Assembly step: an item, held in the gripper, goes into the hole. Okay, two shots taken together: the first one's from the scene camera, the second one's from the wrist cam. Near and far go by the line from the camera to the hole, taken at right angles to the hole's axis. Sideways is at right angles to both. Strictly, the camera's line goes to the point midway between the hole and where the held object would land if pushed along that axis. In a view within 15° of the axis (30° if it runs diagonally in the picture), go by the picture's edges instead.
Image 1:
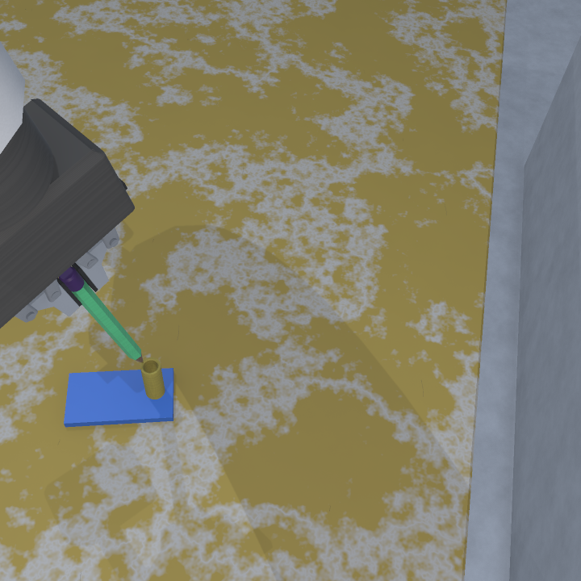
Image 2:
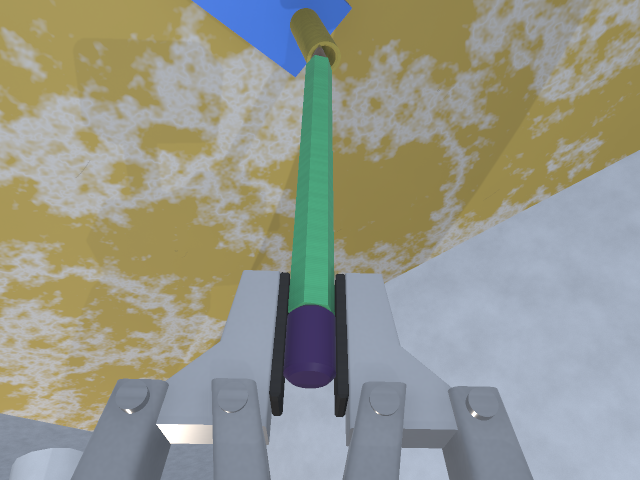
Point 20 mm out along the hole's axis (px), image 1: (147, 349)
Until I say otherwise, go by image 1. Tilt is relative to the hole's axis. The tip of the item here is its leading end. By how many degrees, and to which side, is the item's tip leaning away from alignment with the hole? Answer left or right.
12.2 degrees, right
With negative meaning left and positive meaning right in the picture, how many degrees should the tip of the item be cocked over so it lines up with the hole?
-12.2°
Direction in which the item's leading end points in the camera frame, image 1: [0.11, 0.44, 0.89]
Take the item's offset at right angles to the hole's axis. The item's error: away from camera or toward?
Away from the camera.
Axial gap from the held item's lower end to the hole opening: 0.3 mm
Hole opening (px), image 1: (150, 365)
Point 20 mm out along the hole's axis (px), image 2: (337, 84)
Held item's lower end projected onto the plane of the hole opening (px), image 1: (142, 362)
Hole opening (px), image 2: (324, 59)
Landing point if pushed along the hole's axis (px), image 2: (319, 45)
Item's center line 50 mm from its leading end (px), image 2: (317, 120)
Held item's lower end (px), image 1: (142, 362)
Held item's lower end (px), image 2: (319, 45)
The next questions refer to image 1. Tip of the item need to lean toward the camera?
Yes
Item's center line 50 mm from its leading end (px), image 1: (118, 333)
